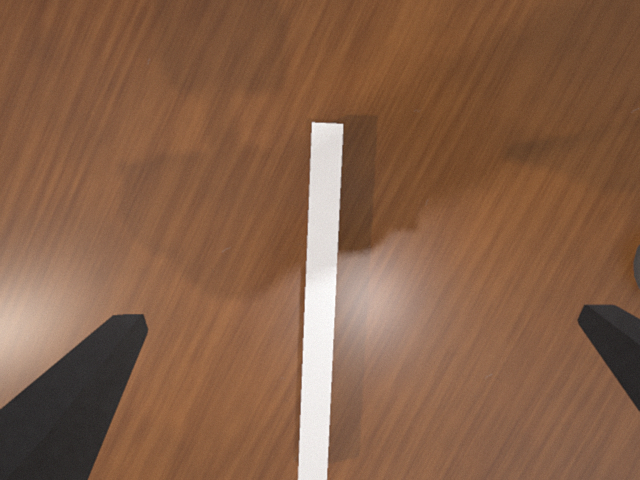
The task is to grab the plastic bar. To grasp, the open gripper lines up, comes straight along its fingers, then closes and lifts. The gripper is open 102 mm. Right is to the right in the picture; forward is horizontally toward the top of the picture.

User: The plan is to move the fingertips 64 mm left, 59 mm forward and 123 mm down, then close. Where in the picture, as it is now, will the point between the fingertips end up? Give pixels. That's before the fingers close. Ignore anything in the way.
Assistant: (219, 145)

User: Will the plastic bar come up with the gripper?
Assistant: No.

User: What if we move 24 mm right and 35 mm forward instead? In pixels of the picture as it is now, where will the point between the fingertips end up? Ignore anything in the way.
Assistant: (474, 164)

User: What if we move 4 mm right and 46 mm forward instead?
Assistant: (384, 114)
